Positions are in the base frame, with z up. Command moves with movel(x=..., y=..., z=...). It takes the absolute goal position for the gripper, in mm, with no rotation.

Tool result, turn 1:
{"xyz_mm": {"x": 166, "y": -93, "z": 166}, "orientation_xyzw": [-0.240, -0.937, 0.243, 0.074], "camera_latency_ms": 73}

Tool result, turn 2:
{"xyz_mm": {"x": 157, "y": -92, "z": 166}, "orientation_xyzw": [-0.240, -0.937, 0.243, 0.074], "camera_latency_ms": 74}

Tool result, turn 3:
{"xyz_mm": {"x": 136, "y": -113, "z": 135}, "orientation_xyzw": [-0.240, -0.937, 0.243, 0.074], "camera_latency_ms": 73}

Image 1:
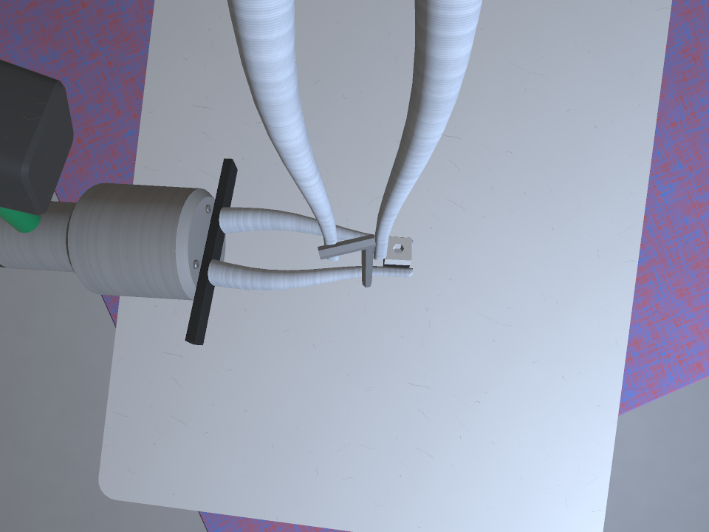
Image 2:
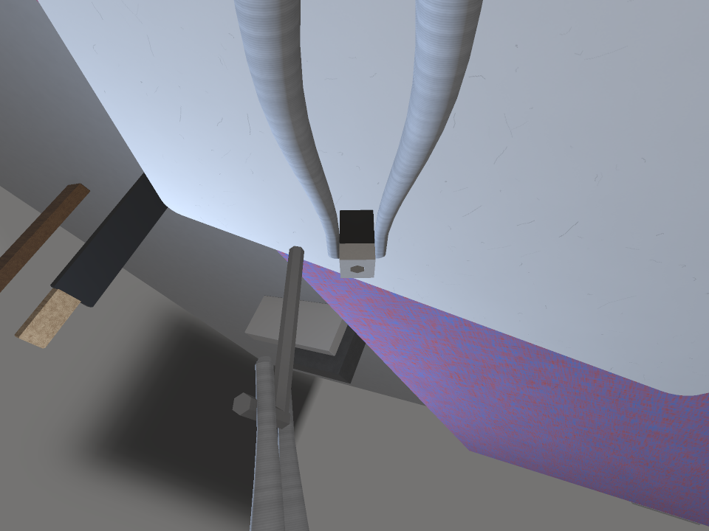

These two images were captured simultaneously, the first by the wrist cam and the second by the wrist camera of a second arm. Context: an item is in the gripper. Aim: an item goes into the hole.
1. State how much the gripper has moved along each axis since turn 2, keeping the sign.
{"x": -21, "y": -21, "z": -31}
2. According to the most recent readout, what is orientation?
[-0.240, -0.937, 0.243, 0.074]
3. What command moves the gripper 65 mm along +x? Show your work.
Now at {"x": 136, "y": -113, "z": 135}
Move by {"x": 65, "y": 0, "z": 0}
x: 136 + 65 = 201
y: -113 + 0 = -113
z: 135 + 0 = 135
Answer: movel(x=201, y=-113, z=135)
